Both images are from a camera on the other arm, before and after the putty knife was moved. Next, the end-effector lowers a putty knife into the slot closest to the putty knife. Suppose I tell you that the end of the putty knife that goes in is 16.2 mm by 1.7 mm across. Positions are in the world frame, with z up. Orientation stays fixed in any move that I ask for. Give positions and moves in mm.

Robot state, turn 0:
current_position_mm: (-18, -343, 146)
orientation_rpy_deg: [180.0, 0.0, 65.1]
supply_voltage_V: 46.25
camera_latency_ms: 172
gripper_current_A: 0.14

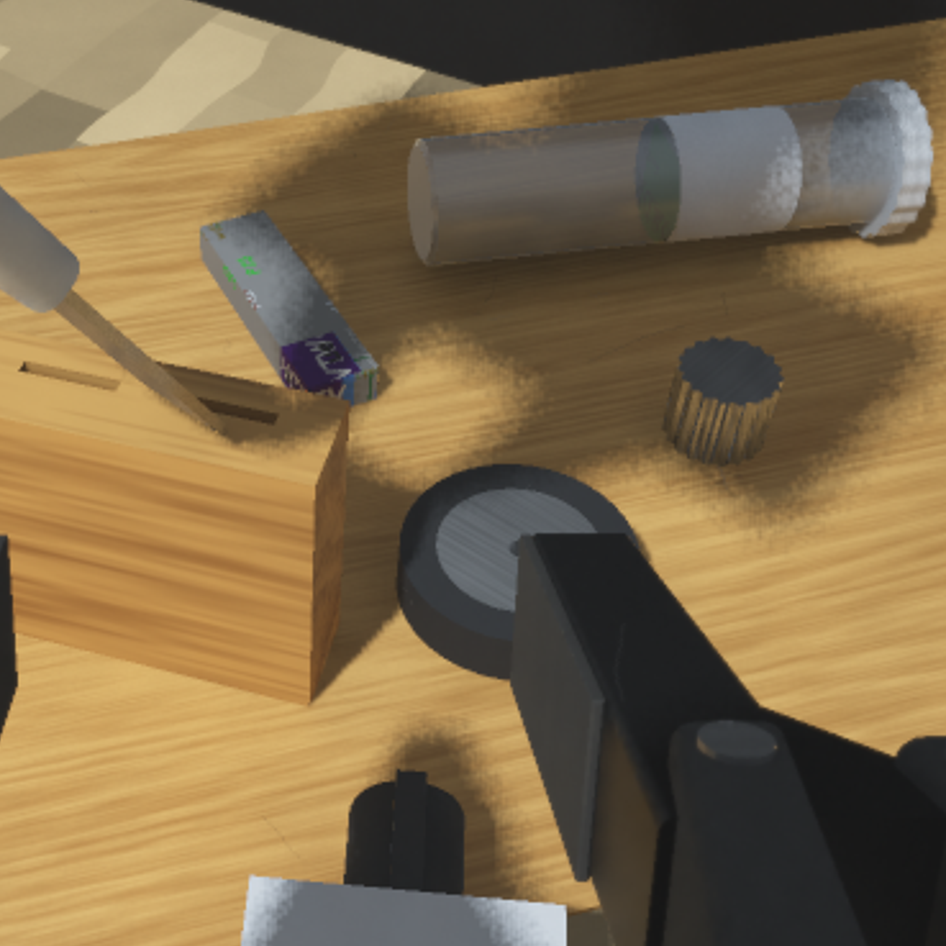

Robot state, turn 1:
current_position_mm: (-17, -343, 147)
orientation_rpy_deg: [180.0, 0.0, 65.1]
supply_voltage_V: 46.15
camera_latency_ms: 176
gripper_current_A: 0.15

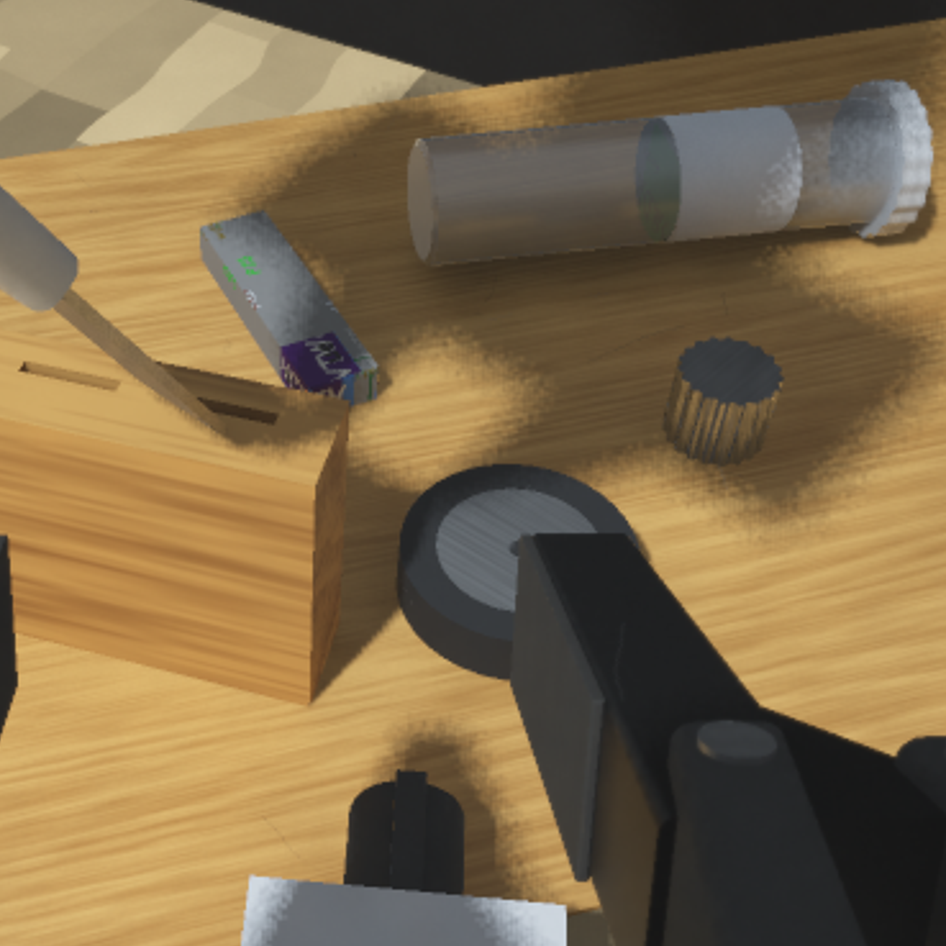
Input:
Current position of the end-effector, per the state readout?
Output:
(-17, -343, 147)
